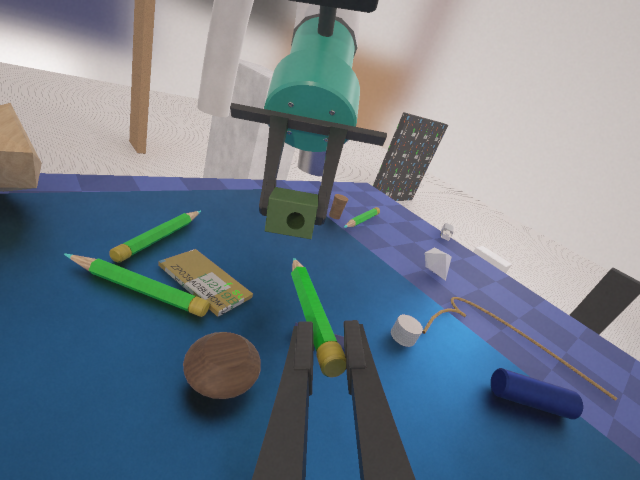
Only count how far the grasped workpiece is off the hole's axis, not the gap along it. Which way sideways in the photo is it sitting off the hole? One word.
right

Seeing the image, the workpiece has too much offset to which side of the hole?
The right

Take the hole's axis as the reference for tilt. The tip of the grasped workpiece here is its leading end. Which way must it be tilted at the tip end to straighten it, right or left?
right

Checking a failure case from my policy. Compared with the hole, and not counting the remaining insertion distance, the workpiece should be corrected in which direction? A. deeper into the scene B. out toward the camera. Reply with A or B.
B

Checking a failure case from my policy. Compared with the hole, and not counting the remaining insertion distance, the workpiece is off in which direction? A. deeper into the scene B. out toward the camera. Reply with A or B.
A

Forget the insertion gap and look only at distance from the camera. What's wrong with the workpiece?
Too far from the camera.
